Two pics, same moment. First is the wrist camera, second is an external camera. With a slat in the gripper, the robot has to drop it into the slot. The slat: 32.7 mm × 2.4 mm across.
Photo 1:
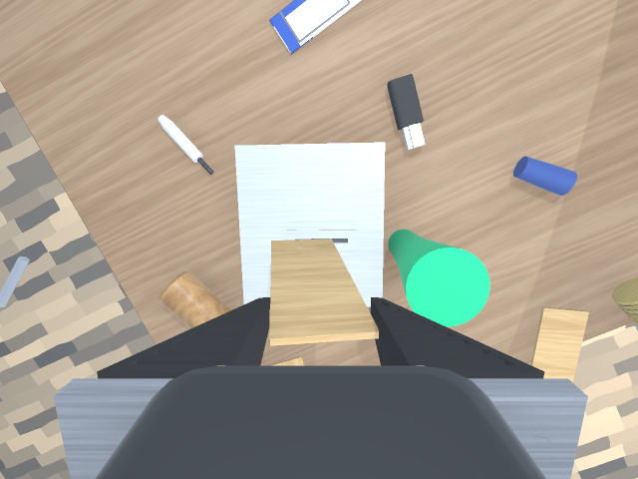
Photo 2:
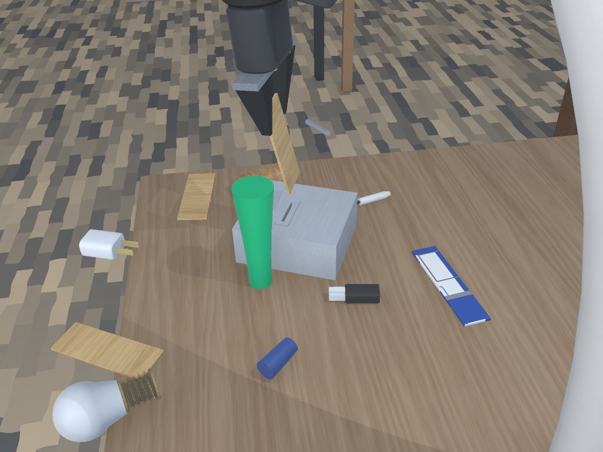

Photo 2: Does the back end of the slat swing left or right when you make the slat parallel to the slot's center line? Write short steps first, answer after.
Tip at (294, 183)
50 mm back along its center line: (281, 142)
If it were straight, that would be at (292, 137)
The difference has a component of 10.6 px left
At about 1.09 px/mm, that's 10.6 / 1.09 = 9.7 mm
Its back end leans asin(9.7 / 50) = 11° that way, so its tip points right
So: right
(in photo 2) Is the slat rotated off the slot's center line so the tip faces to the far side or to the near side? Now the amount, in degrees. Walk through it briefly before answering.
If it were straight, the slat would be seen about 57° from end-on
It's seen about 51° from end-on
Its back end leans 57 - 51 = 6° to the near side, so its tip points to the far side
So: 6° to the far side
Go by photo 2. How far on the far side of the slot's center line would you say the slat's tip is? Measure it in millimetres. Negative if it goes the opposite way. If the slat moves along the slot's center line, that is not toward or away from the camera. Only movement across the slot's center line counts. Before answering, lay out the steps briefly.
Tip at (294, 183), slot at (287, 211)
Gap along the axis ≈ 28.1 mm
Pushed straight in, it lands at (294, 207)
Its miss has a component of 4.2 px to the far side
Scale that way ≈ 0.58 px/mm
Offset = 4.2 / 0.58 = 7.2 mm
So: +7.2
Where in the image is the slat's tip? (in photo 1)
(301, 241)
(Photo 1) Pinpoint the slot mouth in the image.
(321, 240)
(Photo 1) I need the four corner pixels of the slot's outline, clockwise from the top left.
(294, 238), (347, 238), (347, 243), (295, 243)
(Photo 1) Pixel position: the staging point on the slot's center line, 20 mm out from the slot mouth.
(319, 246)
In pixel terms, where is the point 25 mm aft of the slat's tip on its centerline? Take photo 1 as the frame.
(305, 257)
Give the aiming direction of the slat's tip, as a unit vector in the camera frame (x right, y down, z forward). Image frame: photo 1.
[-0.13, -0.31, 0.94]
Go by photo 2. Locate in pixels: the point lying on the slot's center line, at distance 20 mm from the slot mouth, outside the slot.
(286, 194)
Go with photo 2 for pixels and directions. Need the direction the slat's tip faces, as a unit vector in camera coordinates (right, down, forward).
[0.21, 0.69, 0.69]
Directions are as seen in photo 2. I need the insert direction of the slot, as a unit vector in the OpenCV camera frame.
[0.02, 0.80, 0.60]
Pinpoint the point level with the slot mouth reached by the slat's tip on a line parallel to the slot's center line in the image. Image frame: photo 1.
(306, 233)
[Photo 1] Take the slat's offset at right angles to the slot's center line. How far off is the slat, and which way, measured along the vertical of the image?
4.4 mm toward the top
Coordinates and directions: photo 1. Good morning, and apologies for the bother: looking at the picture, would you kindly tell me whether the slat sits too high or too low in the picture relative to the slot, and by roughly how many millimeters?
Too high, by 4.4 mm
